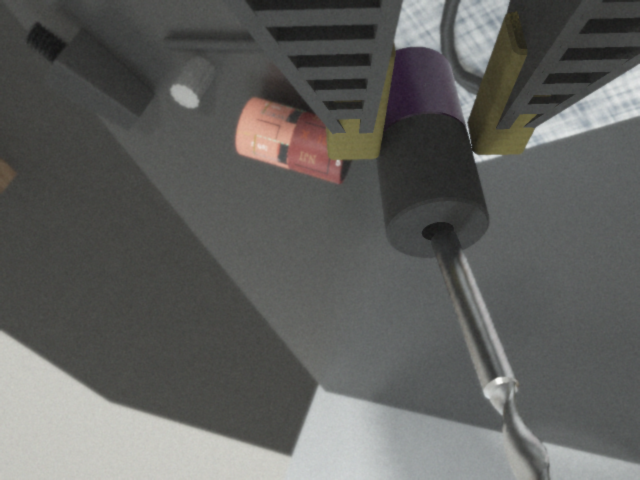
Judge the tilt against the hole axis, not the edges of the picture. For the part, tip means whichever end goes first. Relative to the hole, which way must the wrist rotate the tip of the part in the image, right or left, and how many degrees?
Right, 6 degrees

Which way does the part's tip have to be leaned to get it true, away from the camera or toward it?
Toward

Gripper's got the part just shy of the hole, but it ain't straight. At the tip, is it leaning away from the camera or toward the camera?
Away

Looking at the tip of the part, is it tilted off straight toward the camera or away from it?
Away

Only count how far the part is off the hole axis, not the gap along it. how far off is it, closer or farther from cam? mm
farther, 1.4 mm

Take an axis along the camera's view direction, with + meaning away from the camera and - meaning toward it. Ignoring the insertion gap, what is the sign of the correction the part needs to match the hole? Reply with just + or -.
-

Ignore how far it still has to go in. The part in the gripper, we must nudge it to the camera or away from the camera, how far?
To the camera, 1.4 mm.

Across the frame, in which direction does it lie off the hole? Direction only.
right
